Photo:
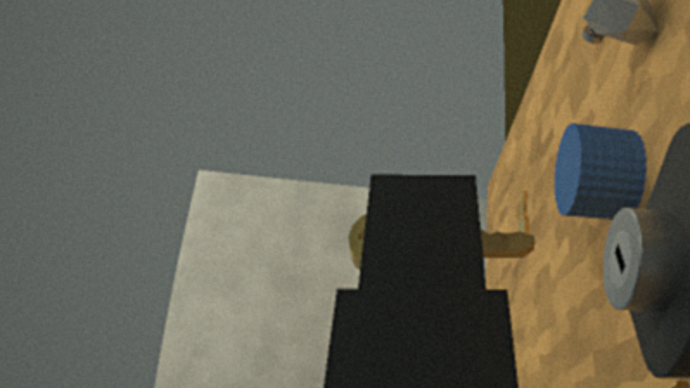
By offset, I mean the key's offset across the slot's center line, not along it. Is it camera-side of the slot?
No.
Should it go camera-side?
Yes.
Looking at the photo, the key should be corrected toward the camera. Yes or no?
Yes
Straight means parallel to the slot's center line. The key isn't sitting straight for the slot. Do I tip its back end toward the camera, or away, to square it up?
Toward
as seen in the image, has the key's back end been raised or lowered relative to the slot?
it's been lowered.
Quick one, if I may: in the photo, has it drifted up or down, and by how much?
Up, 2.2 mm
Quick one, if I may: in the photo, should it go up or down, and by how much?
Down, 2.2 mm
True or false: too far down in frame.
False
